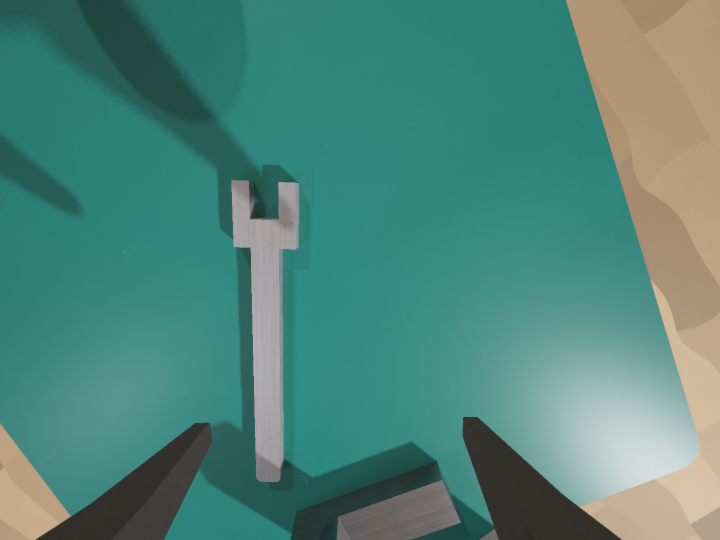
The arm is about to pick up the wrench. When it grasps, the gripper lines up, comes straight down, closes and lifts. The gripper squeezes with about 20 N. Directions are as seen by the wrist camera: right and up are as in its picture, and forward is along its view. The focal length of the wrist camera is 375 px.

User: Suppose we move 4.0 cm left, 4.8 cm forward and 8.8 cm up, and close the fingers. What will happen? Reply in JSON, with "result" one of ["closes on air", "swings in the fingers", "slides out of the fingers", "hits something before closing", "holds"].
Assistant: {"result": "holds"}

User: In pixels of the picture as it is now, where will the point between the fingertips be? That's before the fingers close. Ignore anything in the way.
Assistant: (257, 195)

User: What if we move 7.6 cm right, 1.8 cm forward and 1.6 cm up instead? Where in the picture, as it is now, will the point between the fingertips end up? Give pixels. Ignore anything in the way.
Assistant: (536, 367)

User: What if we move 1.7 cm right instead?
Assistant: (387, 428)

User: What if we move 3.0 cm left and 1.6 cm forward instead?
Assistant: (261, 410)

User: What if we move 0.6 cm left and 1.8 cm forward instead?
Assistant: (323, 408)

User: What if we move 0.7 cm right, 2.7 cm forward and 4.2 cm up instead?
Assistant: (357, 297)

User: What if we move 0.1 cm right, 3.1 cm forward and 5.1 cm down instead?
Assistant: (343, 517)

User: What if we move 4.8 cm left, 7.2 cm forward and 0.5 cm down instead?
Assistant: (254, 379)
